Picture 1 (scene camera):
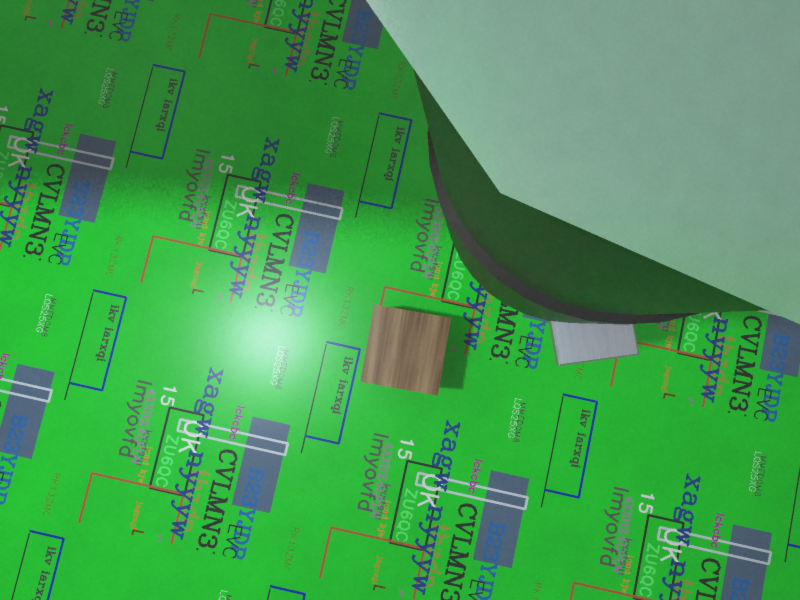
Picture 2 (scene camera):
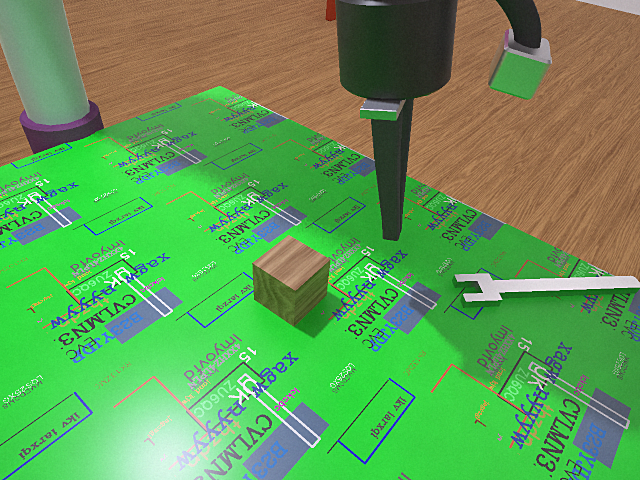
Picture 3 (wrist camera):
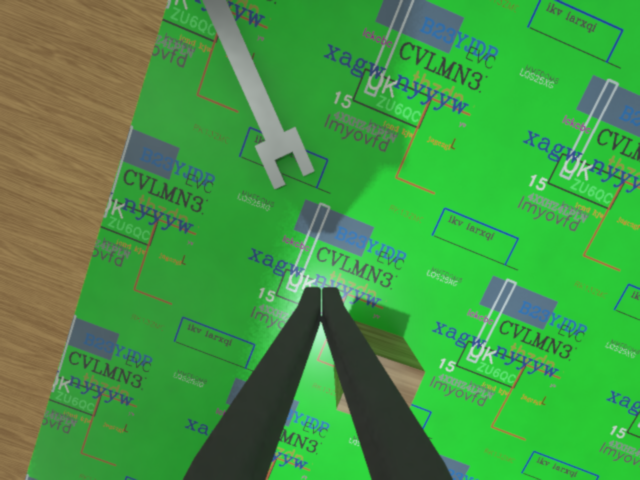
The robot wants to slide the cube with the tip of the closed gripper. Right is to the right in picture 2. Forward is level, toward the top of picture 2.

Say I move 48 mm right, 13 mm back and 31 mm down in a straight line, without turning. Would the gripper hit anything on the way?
No.
